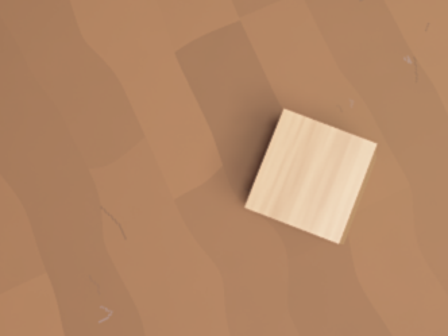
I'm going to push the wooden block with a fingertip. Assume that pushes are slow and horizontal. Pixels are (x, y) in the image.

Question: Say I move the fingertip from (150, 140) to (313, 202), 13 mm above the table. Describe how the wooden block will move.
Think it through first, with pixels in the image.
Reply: In the image, it goes mostly right.
The center of mass is at (315, 181).
The push's line passes below the center of mass.
Pushing right, below the center of mass, turns it counterclockwise.
Answer: It slides, and turns counterclockwise by about 30° (seen from above).
